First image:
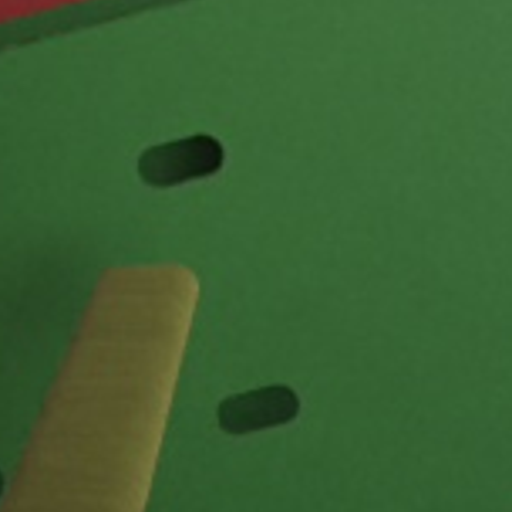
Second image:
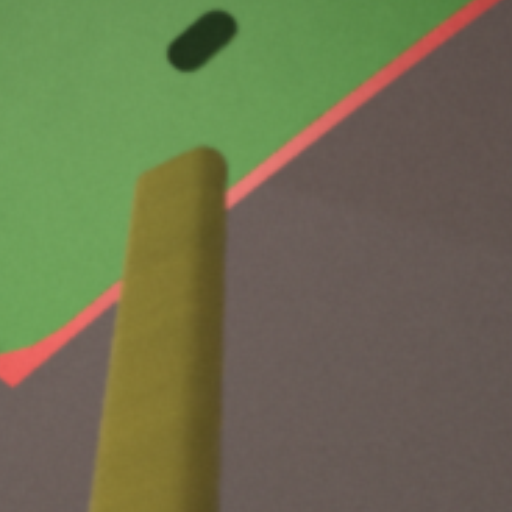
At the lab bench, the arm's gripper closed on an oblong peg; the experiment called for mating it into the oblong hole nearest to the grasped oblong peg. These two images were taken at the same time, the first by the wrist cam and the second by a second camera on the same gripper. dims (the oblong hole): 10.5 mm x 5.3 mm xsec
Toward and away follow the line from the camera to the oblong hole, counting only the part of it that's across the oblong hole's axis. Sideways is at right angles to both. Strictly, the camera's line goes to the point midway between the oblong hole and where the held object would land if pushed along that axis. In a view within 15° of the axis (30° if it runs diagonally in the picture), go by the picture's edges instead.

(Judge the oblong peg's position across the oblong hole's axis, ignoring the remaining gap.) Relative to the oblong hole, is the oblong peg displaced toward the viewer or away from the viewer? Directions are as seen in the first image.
Away from the viewer
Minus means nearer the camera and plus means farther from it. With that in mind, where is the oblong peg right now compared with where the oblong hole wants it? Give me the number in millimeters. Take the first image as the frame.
+1.3 mm
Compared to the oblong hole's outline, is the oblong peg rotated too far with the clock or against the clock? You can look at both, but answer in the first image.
with
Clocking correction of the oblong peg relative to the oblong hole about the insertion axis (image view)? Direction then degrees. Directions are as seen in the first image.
CCW 15 deg
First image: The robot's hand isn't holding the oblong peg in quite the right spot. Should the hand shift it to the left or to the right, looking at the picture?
It should shift it to the left.
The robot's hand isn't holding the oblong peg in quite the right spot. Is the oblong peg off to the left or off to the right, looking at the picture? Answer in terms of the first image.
It's off to the right.
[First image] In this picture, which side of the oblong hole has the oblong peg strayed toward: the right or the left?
It has strayed toward the right.
